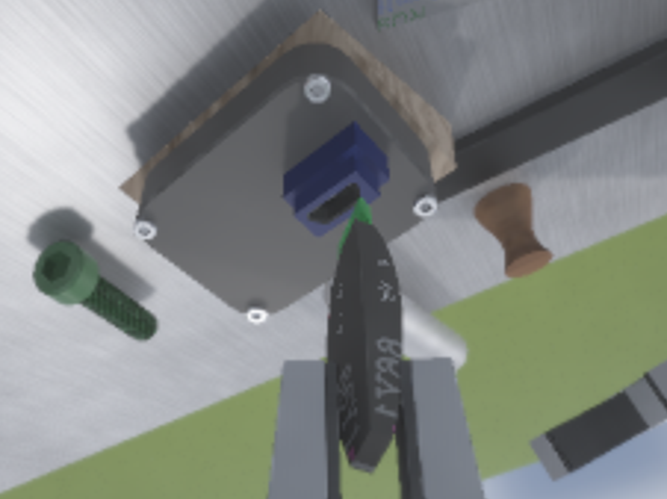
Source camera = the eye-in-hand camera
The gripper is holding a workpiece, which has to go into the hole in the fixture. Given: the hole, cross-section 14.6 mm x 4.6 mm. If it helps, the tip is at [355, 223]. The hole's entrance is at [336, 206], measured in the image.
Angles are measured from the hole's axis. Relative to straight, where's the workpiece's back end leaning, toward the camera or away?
It's leaning toward the camera.

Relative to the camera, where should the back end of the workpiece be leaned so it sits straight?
Away from the camera

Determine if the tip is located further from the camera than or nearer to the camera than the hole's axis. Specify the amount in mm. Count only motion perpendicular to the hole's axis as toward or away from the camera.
3.2 mm nearer

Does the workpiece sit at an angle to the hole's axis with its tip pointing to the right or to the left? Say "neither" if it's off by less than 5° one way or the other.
neither

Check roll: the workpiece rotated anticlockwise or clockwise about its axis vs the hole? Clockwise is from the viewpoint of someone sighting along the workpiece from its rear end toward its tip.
Anticlockwise

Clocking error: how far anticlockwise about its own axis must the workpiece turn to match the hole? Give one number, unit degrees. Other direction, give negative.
-28
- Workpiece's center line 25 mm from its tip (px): [359, 276]
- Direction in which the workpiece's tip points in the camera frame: [0.04, -0.59, 0.80]
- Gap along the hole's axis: 11.1 mm
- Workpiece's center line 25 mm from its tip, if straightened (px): [360, 299]
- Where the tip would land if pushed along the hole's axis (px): [353, 194]
